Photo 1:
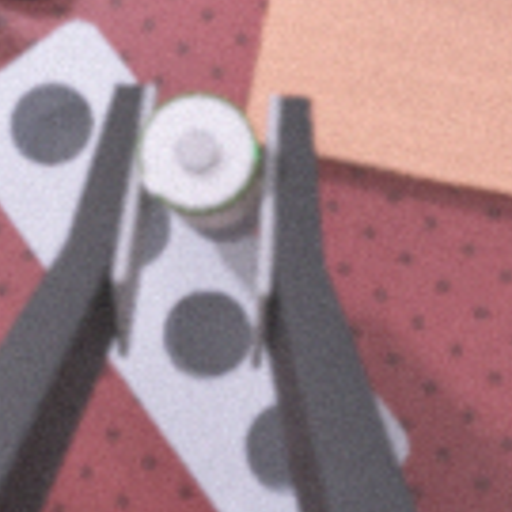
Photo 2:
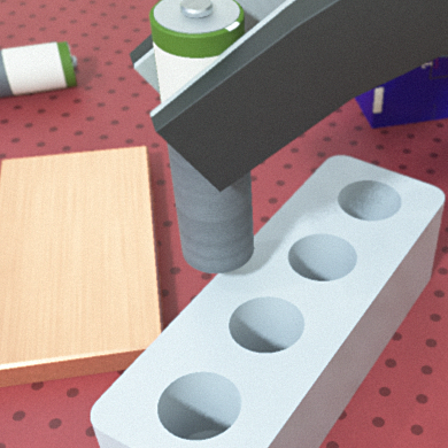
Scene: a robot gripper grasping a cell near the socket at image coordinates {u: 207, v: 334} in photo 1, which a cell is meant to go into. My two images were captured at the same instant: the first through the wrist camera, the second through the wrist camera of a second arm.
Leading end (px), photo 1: (224, 199)
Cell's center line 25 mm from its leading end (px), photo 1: (212, 179)
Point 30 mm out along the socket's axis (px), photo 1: (195, 337)
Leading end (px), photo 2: (218, 249)
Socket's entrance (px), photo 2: (322, 256)
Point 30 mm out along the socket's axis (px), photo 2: (326, 137)
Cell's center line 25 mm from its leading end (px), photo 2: (209, 147)
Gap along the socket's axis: 6.8 mm
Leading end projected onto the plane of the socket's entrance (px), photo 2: (220, 273)
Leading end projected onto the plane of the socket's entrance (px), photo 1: (225, 203)

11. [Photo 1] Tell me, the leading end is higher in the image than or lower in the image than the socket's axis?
Higher

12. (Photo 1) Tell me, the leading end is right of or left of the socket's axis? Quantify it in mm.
3.2 mm right

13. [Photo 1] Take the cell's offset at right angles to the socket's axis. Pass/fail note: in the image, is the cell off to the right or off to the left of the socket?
Off to the right

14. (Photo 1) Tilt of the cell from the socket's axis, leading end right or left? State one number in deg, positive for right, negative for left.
1

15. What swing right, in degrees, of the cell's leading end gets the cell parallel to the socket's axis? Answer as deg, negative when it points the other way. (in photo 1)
-1
